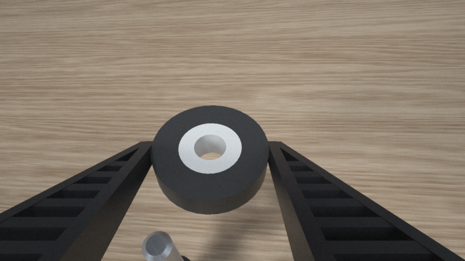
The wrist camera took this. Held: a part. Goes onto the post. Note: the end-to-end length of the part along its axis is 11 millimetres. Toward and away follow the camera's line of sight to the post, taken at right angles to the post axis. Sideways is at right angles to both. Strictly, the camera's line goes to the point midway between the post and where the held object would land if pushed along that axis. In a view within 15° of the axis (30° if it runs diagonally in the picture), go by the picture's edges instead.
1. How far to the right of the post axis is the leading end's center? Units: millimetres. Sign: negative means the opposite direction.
26
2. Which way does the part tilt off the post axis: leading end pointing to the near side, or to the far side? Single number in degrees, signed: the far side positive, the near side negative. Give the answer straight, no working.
-3
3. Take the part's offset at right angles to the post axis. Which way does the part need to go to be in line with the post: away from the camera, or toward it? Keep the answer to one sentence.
It needs to go toward the camera.
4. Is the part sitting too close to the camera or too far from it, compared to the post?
Too far
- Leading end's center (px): (211, 164)
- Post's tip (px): (156, 244)
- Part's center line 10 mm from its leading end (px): (210, 147)
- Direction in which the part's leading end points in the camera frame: [0.00, 0.64, 0.77]
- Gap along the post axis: 3 mm
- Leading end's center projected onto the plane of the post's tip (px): (212, 168)
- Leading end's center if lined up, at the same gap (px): (154, 242)
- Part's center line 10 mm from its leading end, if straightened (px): (209, 149)
